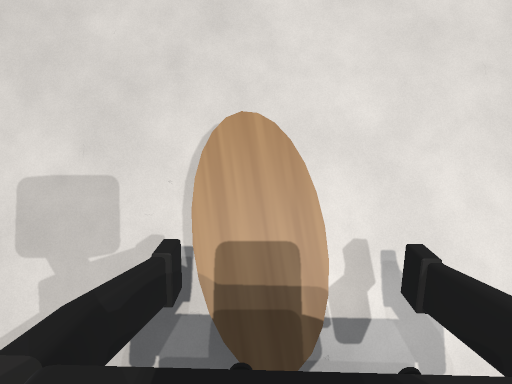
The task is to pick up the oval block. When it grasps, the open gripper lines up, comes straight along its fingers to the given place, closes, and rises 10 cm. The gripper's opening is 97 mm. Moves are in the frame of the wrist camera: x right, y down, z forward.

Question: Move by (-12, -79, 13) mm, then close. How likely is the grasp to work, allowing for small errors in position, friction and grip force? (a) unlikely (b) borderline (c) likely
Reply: a

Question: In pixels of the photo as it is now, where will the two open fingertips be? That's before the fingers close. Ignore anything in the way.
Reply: (161, 92) and (365, 95)

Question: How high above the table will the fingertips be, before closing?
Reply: 37 mm
